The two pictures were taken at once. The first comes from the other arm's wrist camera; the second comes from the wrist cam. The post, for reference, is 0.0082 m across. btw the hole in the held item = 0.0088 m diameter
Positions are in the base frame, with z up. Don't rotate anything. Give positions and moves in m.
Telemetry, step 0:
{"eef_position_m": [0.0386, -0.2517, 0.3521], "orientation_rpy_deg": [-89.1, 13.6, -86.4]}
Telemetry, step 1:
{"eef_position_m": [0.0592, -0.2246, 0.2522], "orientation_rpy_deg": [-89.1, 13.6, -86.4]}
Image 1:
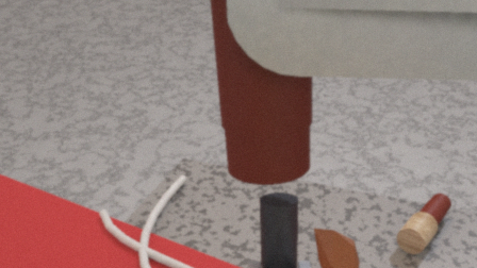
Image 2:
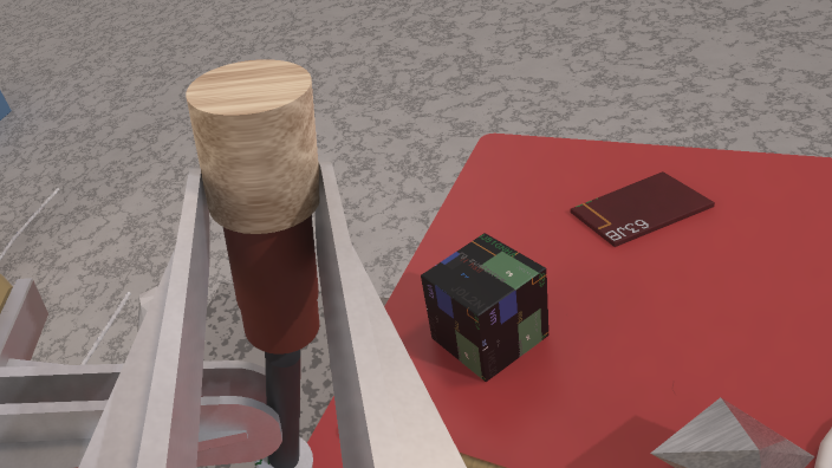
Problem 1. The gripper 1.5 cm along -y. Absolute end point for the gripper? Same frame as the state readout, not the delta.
[0.0592, -0.2396, 0.2522]
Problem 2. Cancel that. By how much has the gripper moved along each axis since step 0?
[0.0206, 0.0271, -0.0999]
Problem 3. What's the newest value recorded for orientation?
[-89.1, 13.6, -86.4]
